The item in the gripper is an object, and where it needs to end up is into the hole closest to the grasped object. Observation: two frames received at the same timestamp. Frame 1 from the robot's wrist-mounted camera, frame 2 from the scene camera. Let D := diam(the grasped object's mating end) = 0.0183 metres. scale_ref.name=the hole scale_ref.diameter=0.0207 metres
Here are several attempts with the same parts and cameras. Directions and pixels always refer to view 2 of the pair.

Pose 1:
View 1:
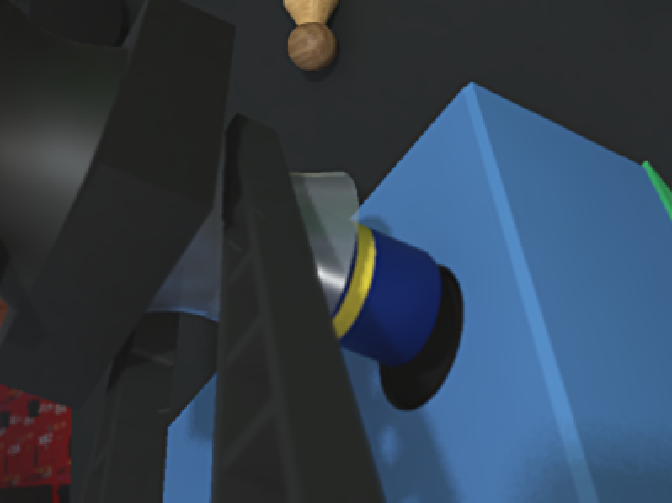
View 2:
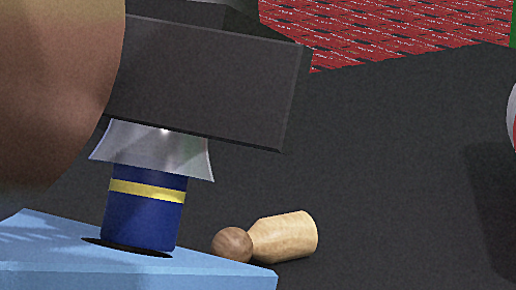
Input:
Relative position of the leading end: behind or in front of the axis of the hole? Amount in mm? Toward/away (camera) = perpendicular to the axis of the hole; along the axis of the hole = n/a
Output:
5 mm behind
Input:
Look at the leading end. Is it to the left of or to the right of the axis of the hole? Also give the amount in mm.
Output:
2 mm right
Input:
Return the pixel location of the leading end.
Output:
(136, 245)
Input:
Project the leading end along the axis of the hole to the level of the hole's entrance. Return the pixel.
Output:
(136, 247)

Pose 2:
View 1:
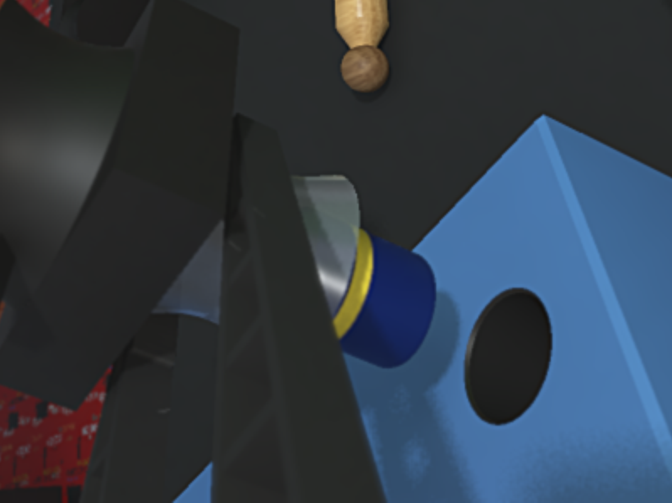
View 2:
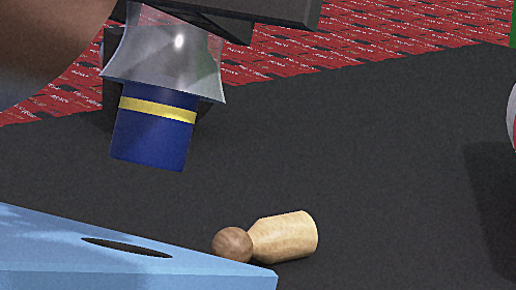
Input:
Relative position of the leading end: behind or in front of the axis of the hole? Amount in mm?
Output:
0 mm
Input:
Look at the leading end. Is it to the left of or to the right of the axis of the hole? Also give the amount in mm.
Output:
0 mm
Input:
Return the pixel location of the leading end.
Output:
(145, 164)
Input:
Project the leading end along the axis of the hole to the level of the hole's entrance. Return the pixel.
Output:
(127, 247)
